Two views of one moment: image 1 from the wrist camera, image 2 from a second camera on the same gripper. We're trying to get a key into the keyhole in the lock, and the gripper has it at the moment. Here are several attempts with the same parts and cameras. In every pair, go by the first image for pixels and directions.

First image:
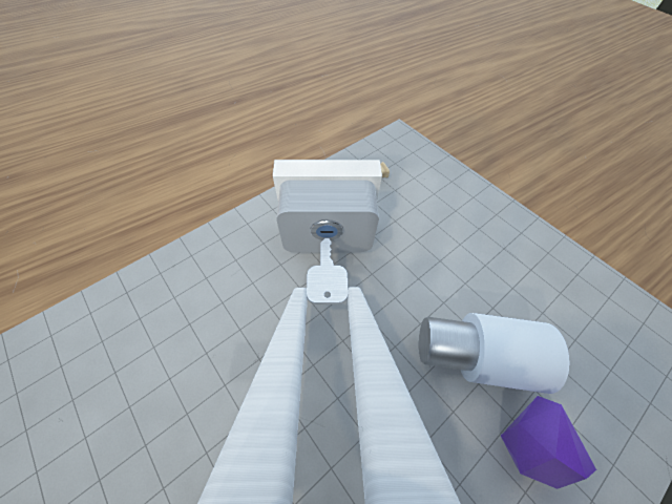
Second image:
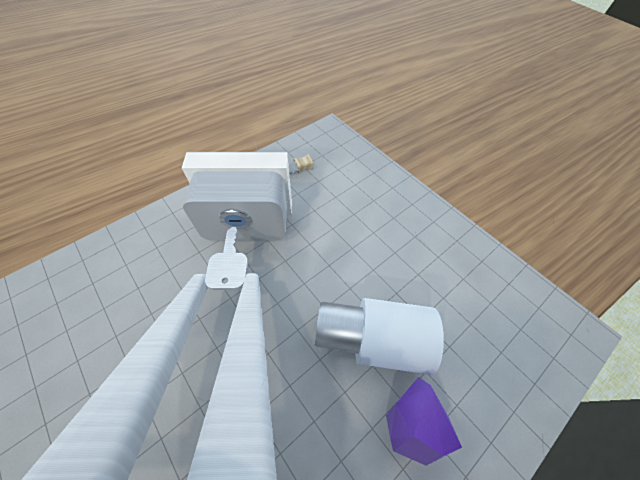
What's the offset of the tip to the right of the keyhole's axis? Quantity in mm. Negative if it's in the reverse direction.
0.0
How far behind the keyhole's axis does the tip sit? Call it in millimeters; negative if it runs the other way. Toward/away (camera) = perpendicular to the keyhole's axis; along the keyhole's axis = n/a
0.0
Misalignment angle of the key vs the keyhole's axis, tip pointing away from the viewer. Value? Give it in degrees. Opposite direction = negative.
0
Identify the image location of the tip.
(326,239)
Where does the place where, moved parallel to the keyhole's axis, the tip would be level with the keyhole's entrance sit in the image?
(326,231)
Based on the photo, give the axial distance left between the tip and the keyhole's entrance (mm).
5.6 mm

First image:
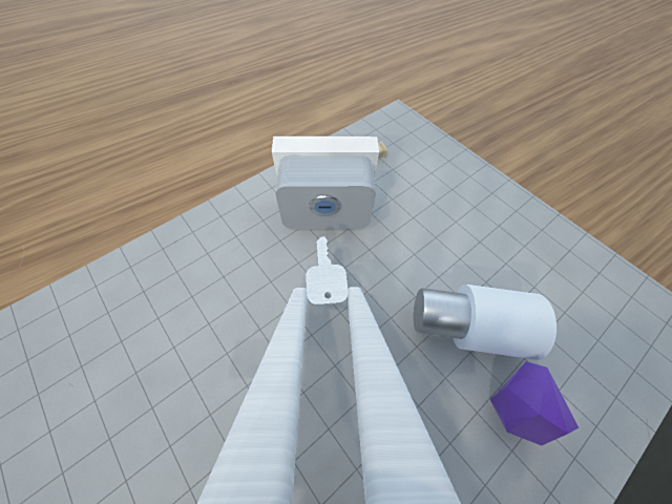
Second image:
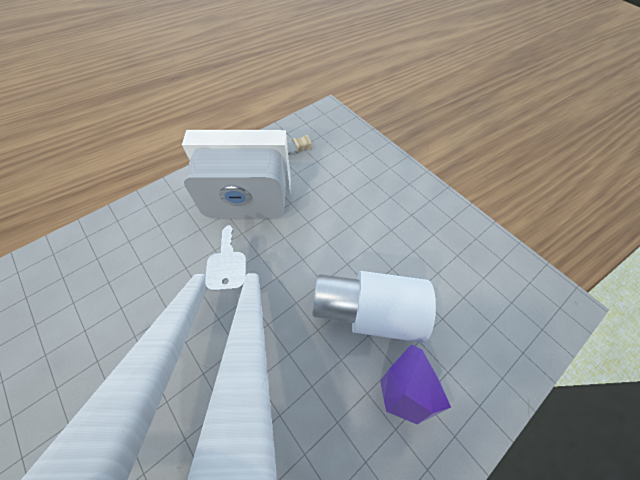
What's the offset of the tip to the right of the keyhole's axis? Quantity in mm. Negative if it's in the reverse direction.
-1.4
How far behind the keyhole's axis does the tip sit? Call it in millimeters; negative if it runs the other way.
1.5
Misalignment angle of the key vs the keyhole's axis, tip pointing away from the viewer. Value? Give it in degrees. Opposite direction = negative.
-2
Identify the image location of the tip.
(322,237)
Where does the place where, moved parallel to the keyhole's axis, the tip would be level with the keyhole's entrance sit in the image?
(322,208)
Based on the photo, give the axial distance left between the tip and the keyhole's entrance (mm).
22.1 mm
